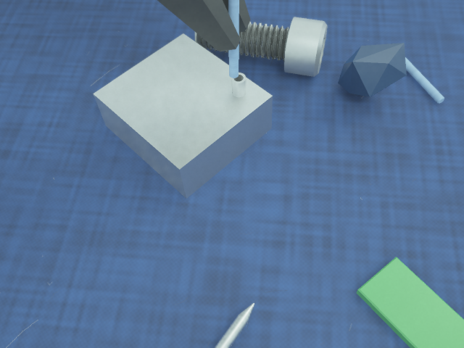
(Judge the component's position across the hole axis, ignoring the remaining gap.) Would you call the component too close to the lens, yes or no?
Yes
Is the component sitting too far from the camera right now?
No
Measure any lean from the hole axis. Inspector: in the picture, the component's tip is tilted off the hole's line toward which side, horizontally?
Left
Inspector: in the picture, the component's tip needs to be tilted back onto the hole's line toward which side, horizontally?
Right
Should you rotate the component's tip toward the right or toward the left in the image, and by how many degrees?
Toward the right, 3°
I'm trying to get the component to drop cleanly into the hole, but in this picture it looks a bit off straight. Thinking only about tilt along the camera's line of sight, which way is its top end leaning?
Away from the camera
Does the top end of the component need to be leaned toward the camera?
Yes
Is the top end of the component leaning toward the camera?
No
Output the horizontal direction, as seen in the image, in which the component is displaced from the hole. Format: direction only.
left
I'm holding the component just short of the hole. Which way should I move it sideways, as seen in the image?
Right.
